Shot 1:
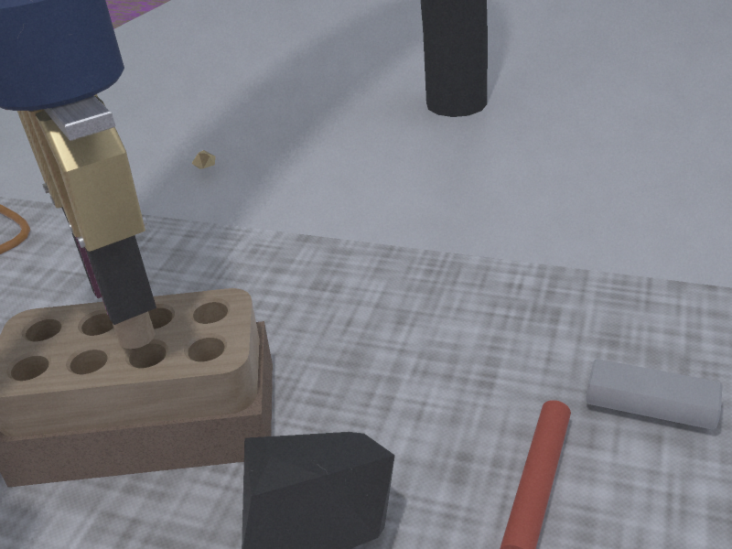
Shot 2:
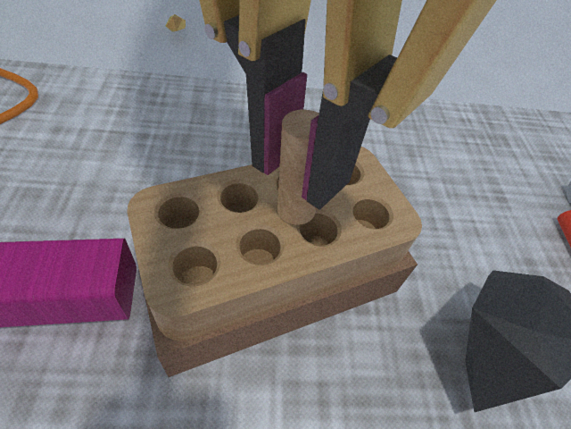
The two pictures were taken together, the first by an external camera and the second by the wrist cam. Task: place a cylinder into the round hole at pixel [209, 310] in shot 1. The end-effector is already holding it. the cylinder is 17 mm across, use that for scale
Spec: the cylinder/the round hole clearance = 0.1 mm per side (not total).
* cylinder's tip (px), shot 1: (137, 337)
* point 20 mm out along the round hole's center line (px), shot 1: (202, 278)
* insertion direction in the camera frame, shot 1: [0.07, 0.80, 0.60]
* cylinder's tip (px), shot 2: (296, 209)
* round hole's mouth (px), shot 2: (344, 170)
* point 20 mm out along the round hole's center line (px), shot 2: (354, 139)
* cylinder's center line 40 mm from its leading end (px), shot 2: (304, 139)
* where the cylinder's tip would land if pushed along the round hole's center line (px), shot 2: (296, 210)
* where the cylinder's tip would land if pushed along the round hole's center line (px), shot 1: (137, 338)

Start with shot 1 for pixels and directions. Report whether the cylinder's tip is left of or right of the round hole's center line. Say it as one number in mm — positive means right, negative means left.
-36.5

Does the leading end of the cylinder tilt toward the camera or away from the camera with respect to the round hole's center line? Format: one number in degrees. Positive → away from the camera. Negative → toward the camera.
-4

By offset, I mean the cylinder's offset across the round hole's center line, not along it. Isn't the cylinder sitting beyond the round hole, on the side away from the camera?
No

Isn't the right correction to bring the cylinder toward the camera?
No
